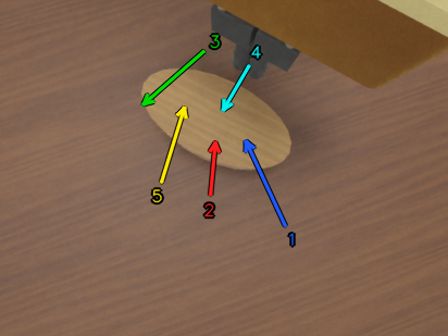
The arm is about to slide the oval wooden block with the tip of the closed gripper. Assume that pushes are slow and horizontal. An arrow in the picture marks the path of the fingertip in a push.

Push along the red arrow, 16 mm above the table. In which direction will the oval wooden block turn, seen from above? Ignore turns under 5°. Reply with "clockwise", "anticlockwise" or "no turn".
no turn
